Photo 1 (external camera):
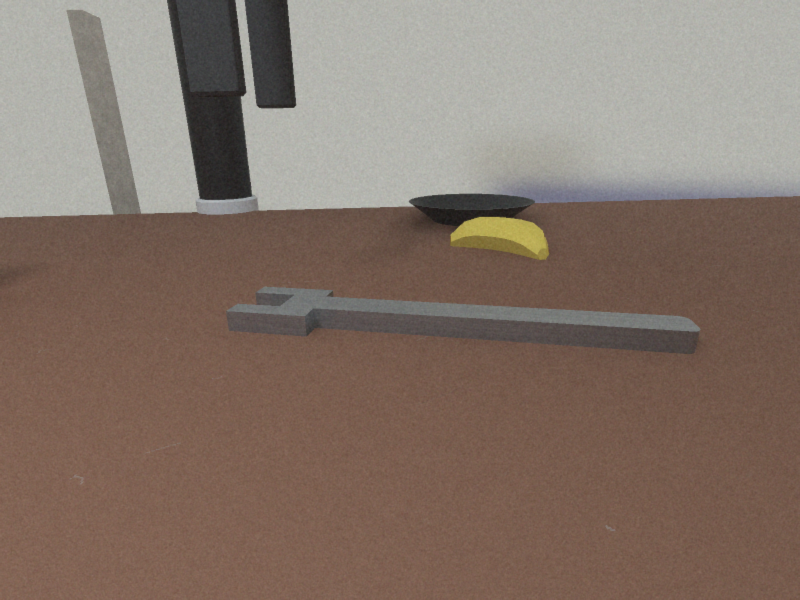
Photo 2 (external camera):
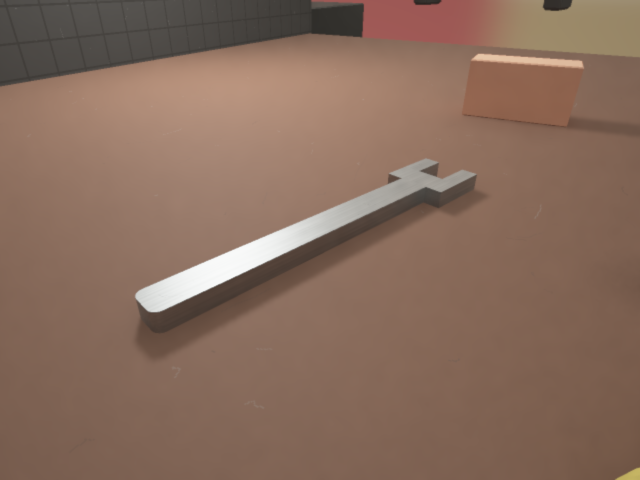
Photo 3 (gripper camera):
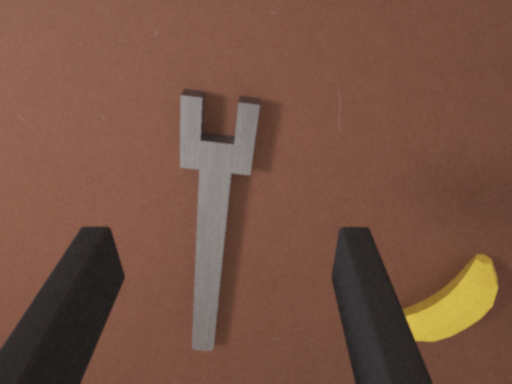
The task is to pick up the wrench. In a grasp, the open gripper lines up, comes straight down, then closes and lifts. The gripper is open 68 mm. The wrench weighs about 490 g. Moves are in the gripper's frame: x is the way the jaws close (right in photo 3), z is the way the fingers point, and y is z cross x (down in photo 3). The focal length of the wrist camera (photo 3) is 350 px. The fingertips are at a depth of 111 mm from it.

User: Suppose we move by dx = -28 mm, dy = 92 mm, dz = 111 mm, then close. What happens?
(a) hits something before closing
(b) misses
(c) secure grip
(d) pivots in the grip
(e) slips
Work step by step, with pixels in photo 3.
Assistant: Open fingertips: (160, 238) and (253, 239)
Their height above the table: 6 mm
Way in: clear.
The fingers overlap it by 6 mm from their tips.
Width at the pads: 22 mm
Once gripped, the pads press on it head-on.
Weight: about 490 g
Center of mass: (210, 240), 2 mm horizontally from the middle of where it's gripped
The pads can hold that.
Answer: c
